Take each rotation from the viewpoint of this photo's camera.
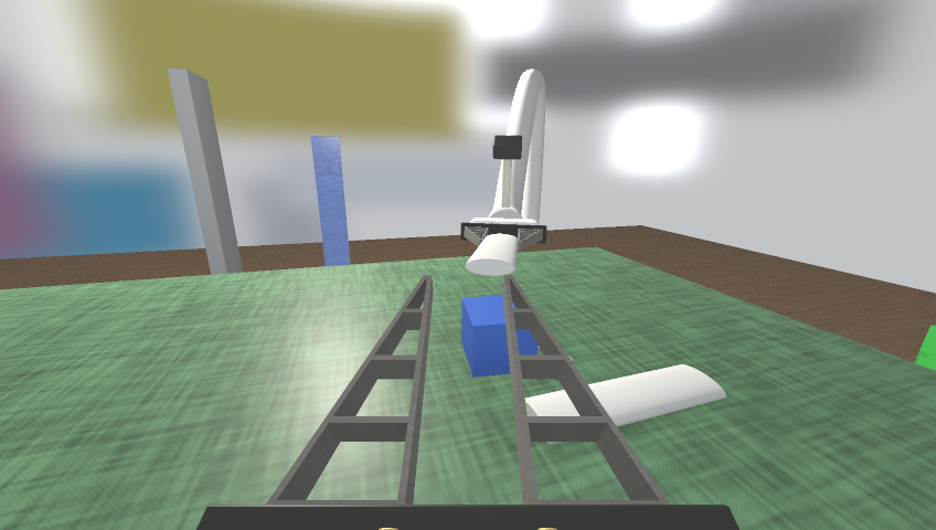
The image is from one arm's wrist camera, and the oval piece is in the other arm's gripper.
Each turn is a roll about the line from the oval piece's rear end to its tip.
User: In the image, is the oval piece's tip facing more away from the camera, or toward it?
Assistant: Toward
